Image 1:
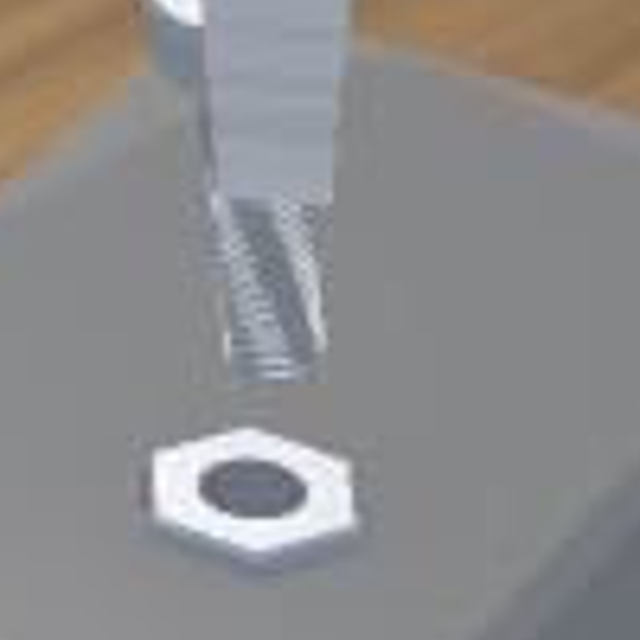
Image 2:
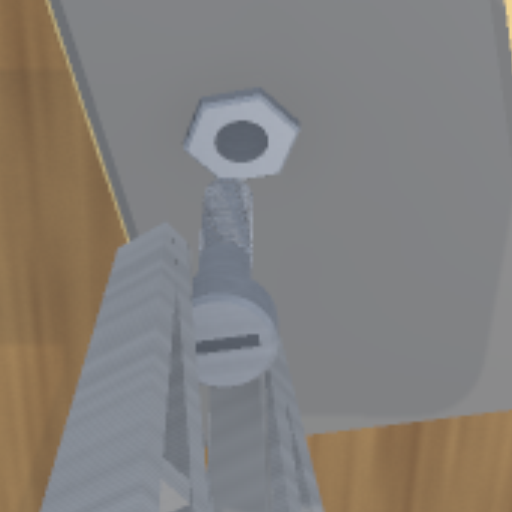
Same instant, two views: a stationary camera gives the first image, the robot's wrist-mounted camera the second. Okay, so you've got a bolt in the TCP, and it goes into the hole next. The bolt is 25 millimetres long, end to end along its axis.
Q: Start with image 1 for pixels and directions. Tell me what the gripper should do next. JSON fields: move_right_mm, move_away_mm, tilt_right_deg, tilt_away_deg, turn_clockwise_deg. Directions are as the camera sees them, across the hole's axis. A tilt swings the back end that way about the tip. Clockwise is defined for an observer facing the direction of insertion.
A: {"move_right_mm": -1.1, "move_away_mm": 1.1, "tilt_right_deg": 5, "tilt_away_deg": 11, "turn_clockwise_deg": 0}
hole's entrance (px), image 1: (252, 488)
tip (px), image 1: (275, 352)
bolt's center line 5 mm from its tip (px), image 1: (267, 280)
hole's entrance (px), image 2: (241, 141)
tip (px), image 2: (228, 197)
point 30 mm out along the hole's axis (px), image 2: (252, 355)
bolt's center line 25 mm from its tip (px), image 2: (221, 342)
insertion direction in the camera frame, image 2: [0.08, -0.58, 0.81]
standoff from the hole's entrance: 9 mm
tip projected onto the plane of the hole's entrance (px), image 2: (226, 140)
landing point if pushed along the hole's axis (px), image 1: (273, 502)

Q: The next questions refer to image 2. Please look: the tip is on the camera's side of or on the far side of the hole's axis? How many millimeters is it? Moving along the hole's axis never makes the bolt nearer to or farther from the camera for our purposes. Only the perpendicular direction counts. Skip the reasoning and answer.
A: 0 mm

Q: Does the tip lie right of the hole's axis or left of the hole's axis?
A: left

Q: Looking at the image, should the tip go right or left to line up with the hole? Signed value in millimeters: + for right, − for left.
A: 2
